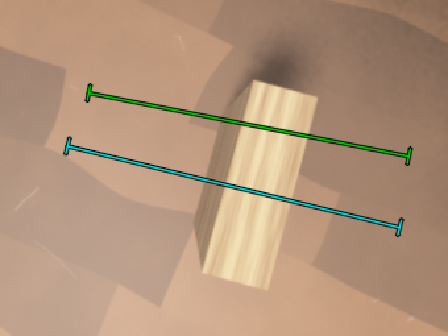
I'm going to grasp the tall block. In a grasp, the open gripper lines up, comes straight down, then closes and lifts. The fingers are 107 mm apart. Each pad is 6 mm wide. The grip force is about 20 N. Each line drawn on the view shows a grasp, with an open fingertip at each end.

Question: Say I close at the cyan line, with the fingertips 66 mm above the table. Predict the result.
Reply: It's held firmly, and lifts cleanly.
